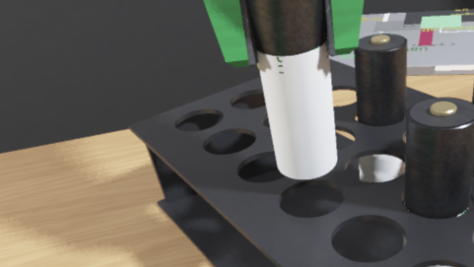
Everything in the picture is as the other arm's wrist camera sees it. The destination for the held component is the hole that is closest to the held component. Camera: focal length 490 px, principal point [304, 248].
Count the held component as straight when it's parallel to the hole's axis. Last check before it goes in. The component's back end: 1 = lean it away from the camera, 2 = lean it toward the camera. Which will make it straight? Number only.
1
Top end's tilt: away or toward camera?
toward
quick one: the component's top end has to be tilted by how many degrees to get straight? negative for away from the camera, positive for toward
-5.8°
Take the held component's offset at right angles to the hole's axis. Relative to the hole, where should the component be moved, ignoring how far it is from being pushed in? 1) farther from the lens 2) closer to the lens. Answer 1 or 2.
2
